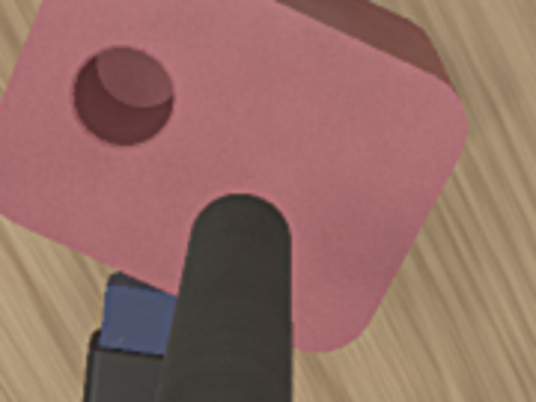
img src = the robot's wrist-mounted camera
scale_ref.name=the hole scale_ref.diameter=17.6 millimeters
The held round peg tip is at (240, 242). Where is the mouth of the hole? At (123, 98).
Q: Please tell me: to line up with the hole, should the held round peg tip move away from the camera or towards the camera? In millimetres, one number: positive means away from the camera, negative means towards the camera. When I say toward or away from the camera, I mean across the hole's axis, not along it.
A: -7

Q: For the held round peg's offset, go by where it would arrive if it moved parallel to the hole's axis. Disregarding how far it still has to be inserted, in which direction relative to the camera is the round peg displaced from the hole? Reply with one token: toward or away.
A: away
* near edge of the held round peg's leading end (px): (255, 195)
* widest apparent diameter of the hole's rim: 101 px
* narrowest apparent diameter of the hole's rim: 97 px
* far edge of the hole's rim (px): (110, 144)
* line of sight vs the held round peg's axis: 19 degrees
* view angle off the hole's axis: 15 degrees
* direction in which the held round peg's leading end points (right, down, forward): [0.05, -0.33, 0.94]

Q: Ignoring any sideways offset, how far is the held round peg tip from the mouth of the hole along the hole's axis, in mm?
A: Unclear when looking along the axis: probably 21 to 45 mm. A look from the side would help.
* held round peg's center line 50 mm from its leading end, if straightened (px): (223, 382)
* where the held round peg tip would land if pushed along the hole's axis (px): (248, 175)
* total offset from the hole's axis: 26 mm
